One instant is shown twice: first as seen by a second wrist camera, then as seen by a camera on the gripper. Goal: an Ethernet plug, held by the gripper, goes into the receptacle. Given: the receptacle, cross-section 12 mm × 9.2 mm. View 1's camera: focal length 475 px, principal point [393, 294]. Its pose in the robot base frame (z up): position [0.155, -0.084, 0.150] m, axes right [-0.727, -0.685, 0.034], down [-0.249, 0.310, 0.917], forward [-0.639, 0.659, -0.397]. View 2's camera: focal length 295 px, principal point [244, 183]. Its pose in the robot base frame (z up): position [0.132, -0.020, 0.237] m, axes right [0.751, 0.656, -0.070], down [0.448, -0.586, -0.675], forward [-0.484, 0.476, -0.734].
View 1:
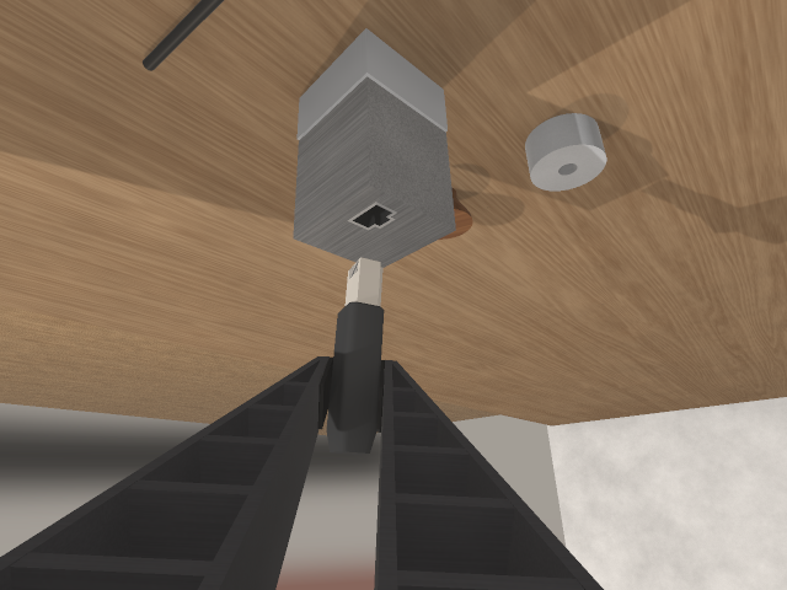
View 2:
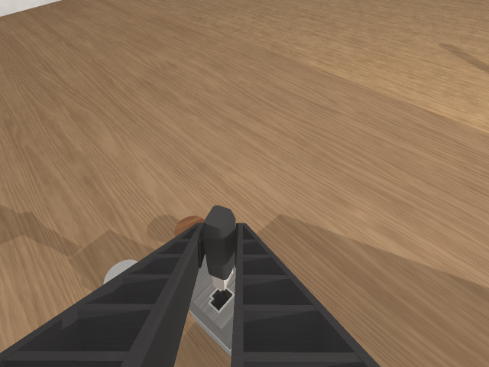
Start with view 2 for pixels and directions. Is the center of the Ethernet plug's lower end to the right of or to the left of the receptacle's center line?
Right
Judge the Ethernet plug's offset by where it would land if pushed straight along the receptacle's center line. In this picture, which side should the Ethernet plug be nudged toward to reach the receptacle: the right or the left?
It should be nudged toward the left.
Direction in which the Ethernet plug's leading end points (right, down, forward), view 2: [-0.01, 0.70, 0.71]
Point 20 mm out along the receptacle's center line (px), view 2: [216, 284]
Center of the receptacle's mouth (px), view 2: [221, 298]
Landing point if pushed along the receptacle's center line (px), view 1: [363, 224]
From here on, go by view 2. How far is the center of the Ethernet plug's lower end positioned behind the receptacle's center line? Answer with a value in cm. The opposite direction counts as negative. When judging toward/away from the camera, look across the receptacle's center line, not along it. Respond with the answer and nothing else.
0.33
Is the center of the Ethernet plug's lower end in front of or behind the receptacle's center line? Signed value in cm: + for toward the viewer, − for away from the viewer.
-0.33
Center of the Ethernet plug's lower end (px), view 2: [223, 279]
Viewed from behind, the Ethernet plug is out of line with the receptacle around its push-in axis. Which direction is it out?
Counterclockwise
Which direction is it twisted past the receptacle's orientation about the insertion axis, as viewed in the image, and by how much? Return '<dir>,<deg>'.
counterclockwise,19
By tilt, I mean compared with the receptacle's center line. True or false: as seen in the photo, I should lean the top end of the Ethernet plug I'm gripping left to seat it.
True
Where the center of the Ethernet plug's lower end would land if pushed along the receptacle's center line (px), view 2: [226, 291]
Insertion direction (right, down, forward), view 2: [0.07, 0.68, 0.73]
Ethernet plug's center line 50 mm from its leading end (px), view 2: [219, 225]
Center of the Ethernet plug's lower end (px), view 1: [364, 266]
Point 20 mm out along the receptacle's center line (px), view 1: [373, 272]
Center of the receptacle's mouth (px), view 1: [372, 216]
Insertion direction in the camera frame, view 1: [-0.03, -0.92, 0.40]
